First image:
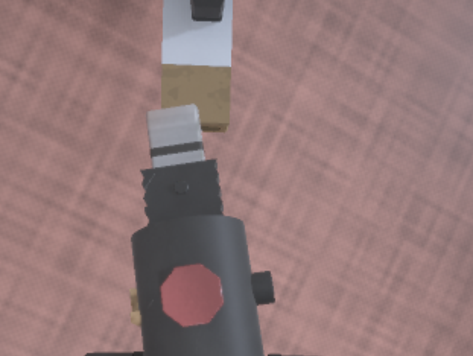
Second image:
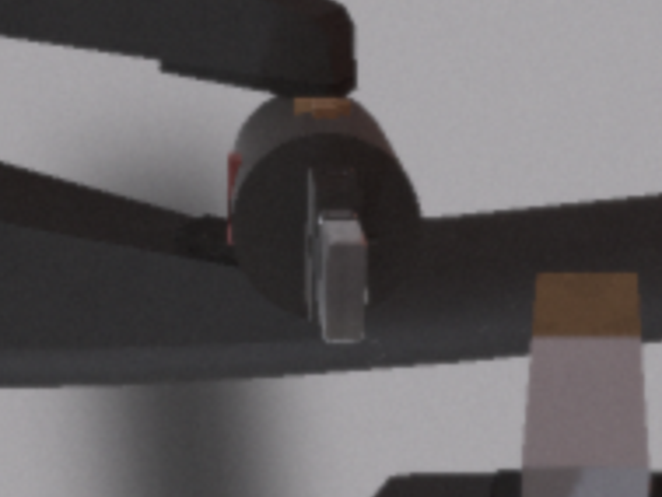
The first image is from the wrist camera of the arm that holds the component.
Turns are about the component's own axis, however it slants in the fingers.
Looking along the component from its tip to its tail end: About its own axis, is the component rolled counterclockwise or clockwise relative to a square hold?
clockwise
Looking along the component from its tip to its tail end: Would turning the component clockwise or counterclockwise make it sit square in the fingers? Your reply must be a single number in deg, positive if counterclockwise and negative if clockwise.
4
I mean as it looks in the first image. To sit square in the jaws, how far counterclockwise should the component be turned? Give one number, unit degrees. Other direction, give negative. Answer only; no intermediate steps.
-4
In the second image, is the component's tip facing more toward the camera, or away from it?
toward
